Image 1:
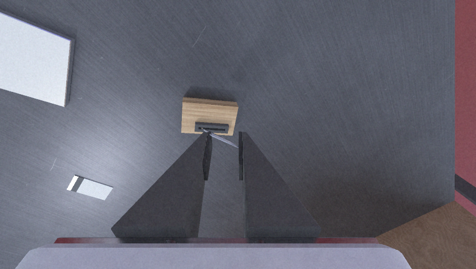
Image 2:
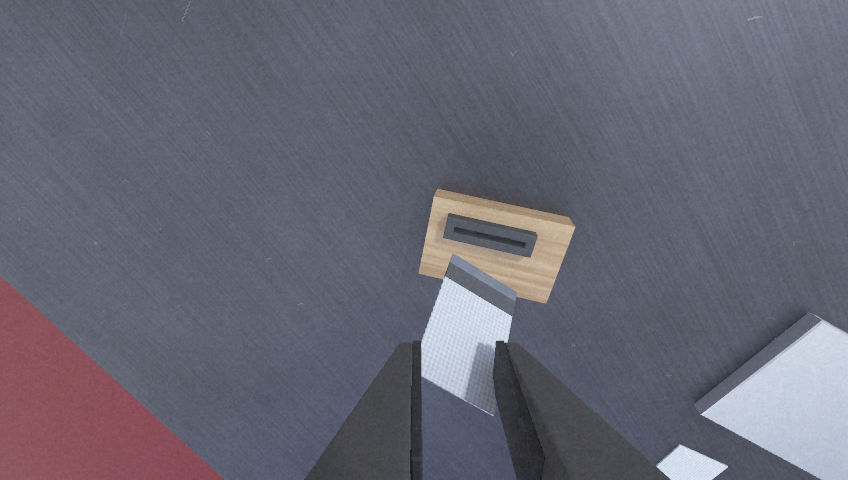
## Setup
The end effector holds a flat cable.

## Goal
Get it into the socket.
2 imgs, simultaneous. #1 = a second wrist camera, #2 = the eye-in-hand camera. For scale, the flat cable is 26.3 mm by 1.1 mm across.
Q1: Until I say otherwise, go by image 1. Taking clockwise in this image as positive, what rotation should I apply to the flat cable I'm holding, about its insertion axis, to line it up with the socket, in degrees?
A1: -23°

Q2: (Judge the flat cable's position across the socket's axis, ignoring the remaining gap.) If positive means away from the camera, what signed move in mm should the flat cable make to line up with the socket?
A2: +6.0 mm

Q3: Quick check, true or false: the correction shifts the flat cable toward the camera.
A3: False

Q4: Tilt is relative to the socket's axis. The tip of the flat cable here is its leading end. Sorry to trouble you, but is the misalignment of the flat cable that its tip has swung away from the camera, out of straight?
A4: Yes

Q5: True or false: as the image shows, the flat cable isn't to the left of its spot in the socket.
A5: True

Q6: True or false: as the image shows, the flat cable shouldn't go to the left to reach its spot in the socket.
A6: False

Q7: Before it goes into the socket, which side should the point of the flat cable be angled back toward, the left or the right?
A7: It should be angled back toward the right.

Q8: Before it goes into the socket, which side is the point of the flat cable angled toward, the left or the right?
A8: It's angled toward the left.

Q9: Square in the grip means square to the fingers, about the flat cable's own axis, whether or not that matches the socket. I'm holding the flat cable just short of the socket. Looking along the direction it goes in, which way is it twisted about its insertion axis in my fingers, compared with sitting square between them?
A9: Clockwise
